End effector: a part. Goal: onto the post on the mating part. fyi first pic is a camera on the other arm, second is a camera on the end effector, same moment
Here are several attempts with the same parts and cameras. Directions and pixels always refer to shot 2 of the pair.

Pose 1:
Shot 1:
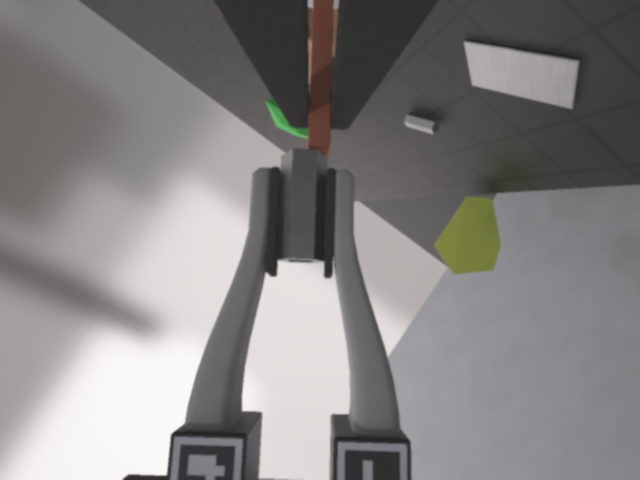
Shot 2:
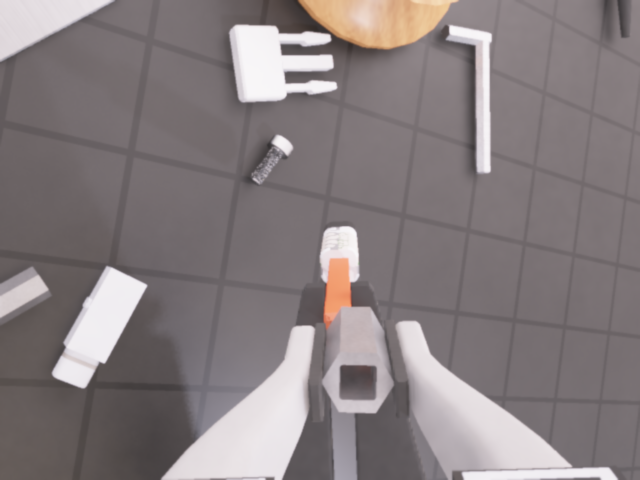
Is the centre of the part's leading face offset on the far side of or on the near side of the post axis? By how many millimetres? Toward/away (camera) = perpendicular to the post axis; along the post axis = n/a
0.5 mm to the far side
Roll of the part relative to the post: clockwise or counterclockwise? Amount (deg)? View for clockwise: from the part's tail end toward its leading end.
3° clockwise
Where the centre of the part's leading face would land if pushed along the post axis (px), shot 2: [355, 329]
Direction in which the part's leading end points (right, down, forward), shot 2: [0.04, -0.17, 0.98]

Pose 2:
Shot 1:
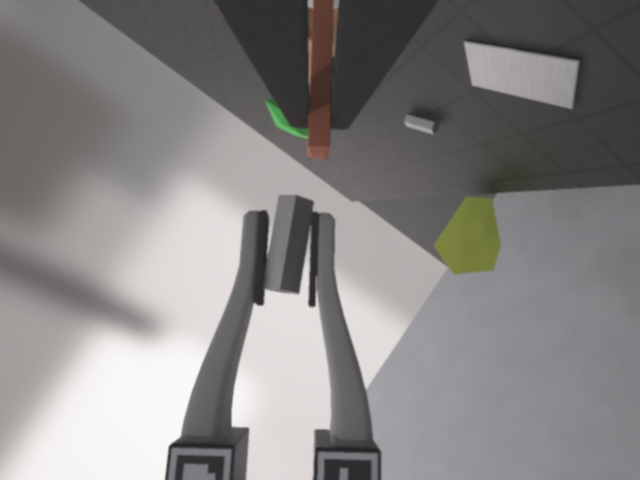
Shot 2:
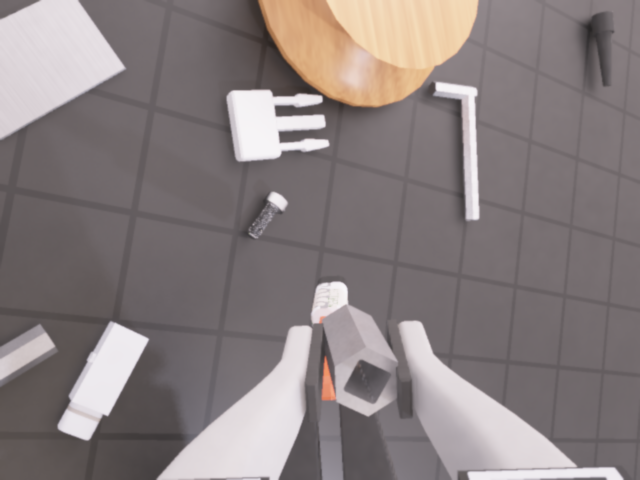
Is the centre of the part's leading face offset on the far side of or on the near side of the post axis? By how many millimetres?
18.5 mm to the near side
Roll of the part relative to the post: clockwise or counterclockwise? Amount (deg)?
31° clockwise
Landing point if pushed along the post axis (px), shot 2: [346, 320]
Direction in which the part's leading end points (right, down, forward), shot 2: [-0.08, -0.16, 0.98]

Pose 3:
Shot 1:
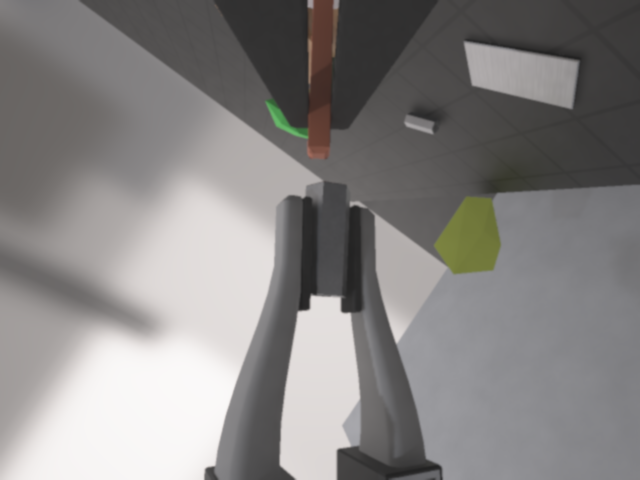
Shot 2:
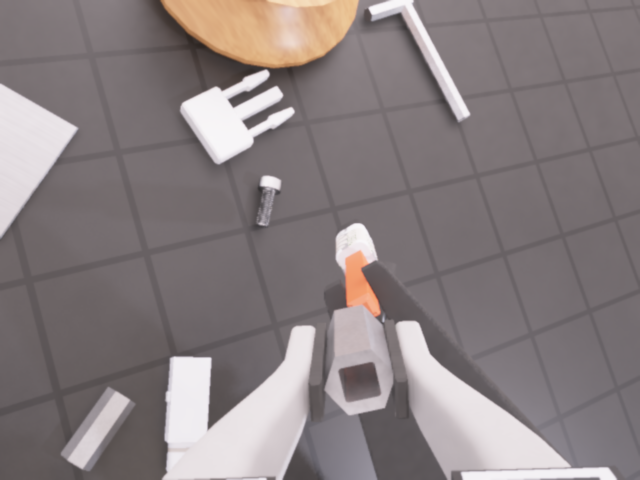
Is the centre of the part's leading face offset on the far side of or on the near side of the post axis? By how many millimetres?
1.4 mm to the far side
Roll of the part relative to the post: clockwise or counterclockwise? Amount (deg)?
16° clockwise
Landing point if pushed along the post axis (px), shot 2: [352, 317]
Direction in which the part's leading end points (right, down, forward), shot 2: [0.02, -0.17, 0.99]

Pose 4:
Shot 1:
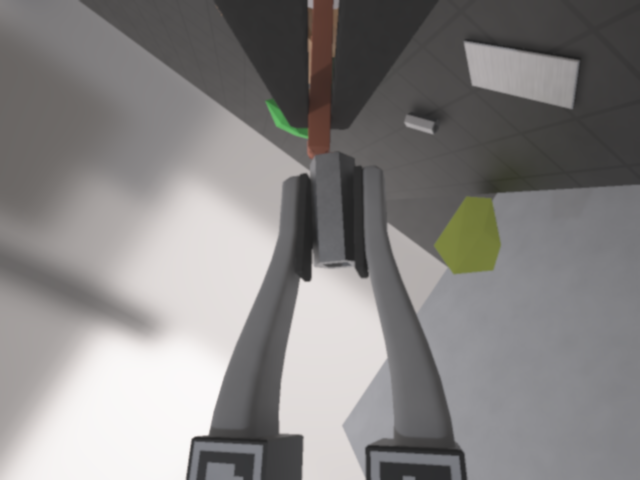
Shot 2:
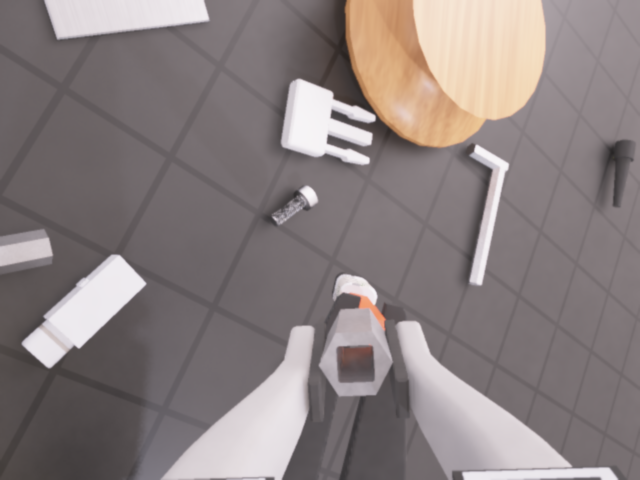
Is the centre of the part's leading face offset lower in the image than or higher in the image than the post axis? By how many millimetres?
0.3 mm higher
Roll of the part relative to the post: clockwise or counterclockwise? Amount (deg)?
17° counterclockwise
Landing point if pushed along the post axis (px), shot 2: [355, 331]
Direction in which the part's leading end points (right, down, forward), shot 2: [0.07, -0.03, 1.00]

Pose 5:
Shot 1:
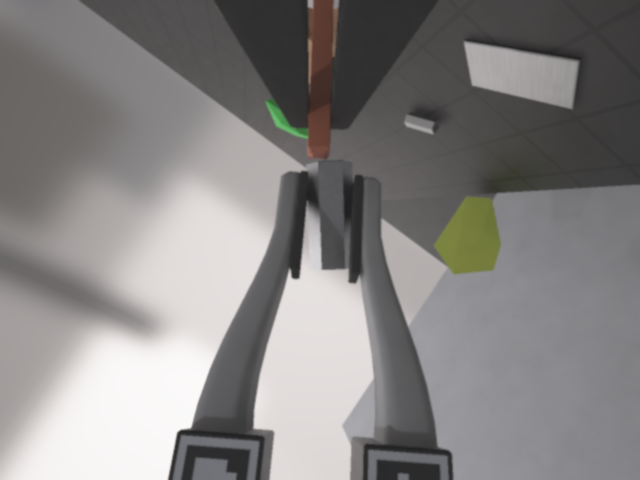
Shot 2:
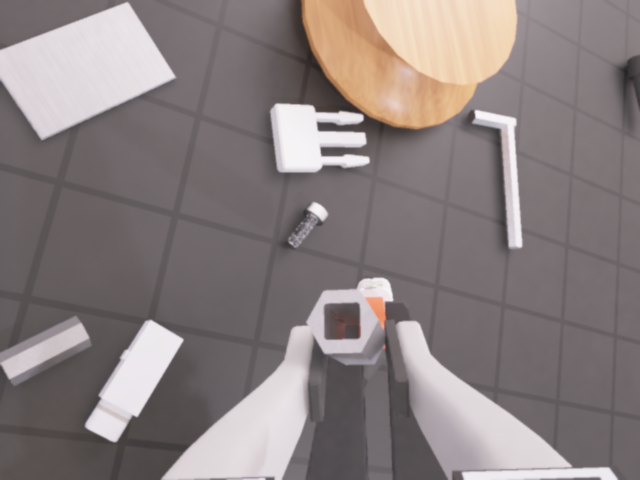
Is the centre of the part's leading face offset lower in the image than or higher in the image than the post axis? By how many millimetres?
0.3 mm lower
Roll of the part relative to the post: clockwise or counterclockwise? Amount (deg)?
0°
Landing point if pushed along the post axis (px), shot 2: [359, 337]
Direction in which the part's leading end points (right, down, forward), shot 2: [0.17, 0.26, 0.95]
